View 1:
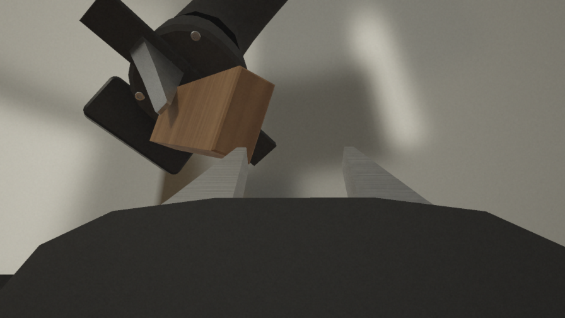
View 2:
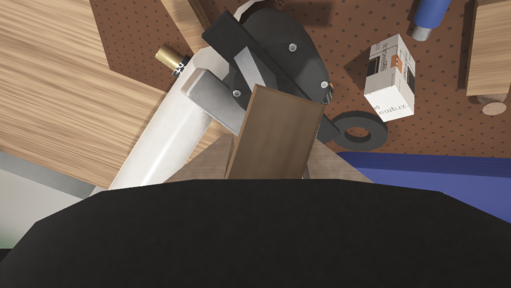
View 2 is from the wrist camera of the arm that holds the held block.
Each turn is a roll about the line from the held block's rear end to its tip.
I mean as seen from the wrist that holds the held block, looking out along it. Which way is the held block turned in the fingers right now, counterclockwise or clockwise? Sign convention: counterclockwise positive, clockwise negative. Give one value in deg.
-18
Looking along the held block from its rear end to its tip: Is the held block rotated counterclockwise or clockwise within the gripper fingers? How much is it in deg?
Clockwise, 18°
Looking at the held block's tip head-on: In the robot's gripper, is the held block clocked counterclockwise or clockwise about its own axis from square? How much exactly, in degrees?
Counterclockwise, 18°
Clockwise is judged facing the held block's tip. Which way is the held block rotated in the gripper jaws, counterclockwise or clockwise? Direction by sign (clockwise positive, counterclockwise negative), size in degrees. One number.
-18
